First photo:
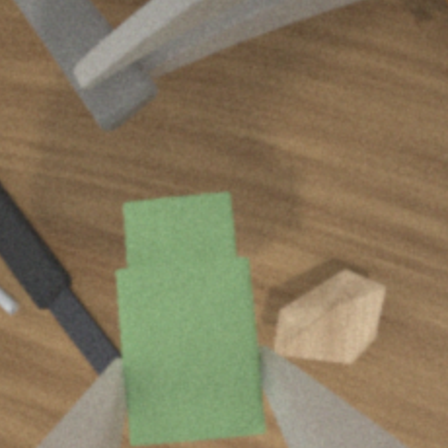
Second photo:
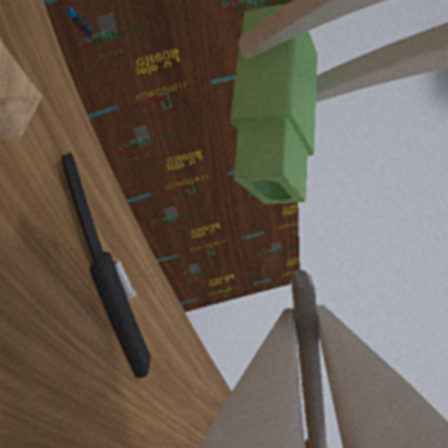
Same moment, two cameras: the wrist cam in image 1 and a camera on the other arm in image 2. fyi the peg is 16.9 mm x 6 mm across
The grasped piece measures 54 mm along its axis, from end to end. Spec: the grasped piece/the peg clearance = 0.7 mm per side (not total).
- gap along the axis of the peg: 24.4 mm
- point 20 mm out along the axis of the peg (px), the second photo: (296, 207)

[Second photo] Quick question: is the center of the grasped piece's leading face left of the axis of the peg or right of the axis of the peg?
left

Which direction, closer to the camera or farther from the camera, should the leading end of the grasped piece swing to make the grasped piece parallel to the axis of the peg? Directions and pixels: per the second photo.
farther

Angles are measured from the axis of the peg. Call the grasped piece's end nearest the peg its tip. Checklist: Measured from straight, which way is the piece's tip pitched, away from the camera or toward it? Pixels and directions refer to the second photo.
The tip is pitched 26° toward the camera.

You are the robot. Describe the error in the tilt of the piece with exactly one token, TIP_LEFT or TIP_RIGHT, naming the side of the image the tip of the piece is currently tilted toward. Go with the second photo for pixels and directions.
TIP_LEFT

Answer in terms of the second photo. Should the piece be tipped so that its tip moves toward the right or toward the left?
Its tip should move toward the right.
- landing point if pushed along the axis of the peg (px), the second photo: (280, 274)
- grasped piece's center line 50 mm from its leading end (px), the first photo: (197, 420)
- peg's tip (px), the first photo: (132, 112)

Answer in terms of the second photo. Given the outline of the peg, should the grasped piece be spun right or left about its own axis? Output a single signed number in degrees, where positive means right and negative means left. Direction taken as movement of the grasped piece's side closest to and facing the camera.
19
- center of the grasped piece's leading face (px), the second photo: (272, 191)
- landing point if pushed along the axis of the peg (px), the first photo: (127, 130)
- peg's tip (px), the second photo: (301, 278)

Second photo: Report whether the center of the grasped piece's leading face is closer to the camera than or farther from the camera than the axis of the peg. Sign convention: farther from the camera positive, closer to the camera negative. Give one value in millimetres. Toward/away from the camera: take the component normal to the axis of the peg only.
4.5
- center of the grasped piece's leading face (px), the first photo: (178, 205)
